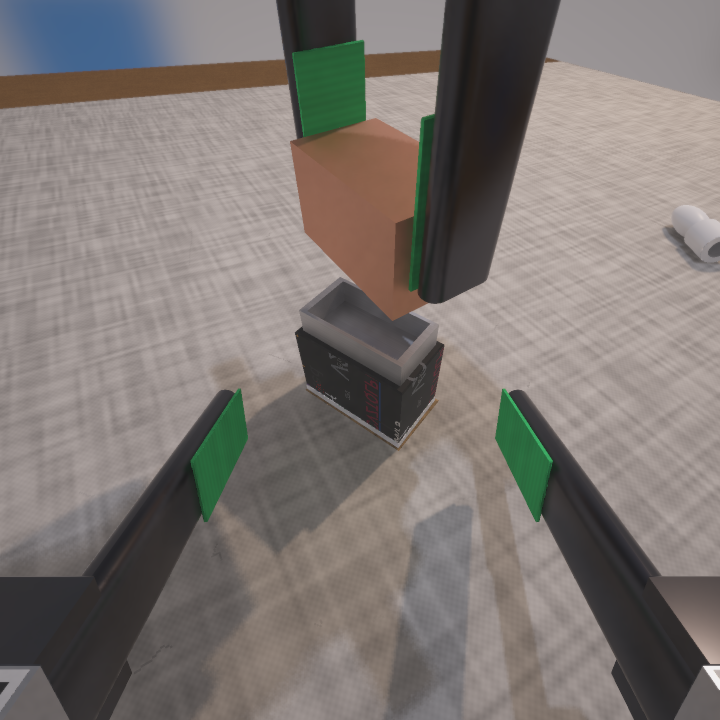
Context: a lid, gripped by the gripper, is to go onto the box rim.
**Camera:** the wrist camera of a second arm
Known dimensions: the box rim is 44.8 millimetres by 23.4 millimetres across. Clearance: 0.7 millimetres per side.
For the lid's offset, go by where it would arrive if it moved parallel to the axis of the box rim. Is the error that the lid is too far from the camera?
Yes
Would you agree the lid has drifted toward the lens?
No
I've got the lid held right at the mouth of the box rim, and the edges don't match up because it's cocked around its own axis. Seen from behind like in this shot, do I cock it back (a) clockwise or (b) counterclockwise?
b
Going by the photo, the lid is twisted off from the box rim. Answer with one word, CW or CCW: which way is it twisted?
CW
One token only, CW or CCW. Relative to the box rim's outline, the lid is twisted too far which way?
CW
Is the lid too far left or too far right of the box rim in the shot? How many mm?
Right, 5.3 mm
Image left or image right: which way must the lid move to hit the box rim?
Image left
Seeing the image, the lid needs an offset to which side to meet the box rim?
The left
